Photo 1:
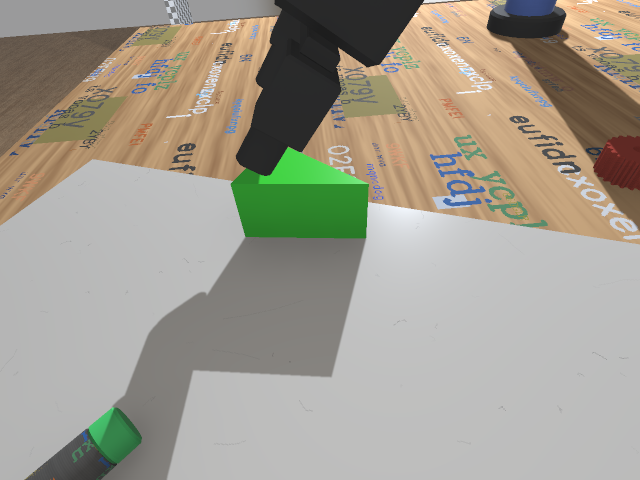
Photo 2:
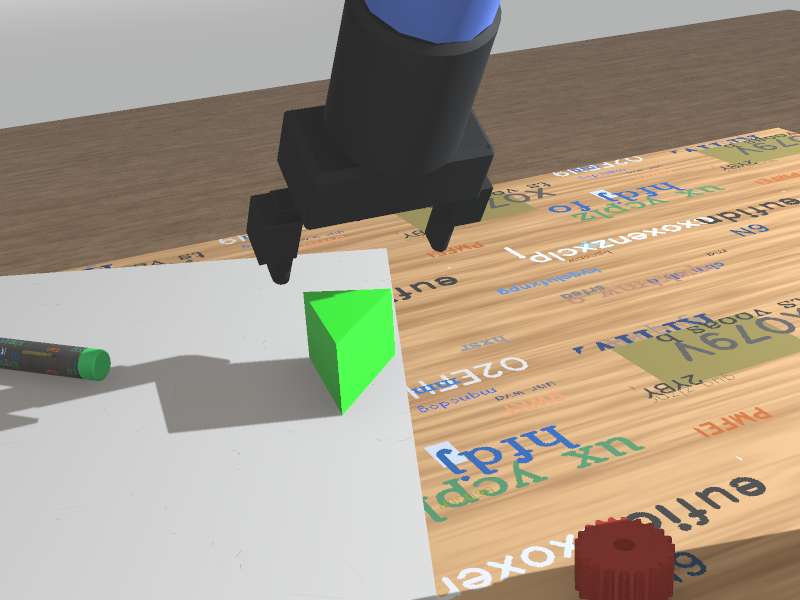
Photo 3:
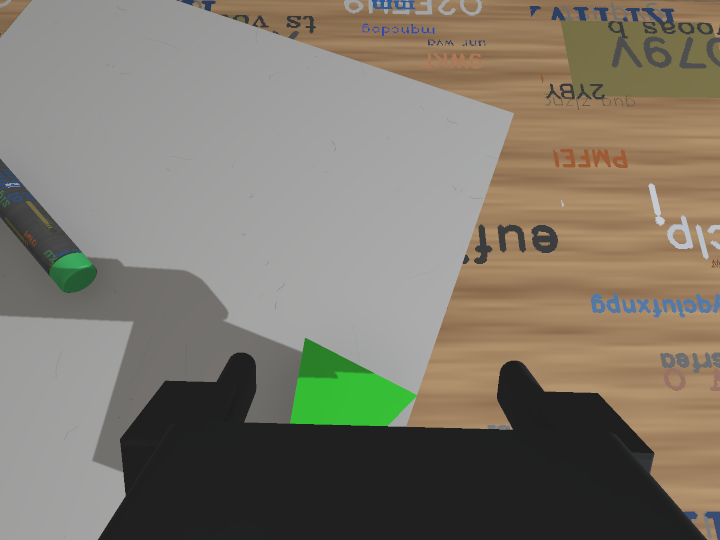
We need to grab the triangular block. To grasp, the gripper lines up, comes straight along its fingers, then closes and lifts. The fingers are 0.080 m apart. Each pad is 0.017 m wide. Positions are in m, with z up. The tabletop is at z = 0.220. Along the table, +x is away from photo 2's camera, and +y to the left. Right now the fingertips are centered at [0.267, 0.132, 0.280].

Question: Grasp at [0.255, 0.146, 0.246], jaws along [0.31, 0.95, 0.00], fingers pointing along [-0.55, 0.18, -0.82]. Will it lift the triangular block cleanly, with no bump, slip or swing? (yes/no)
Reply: yes
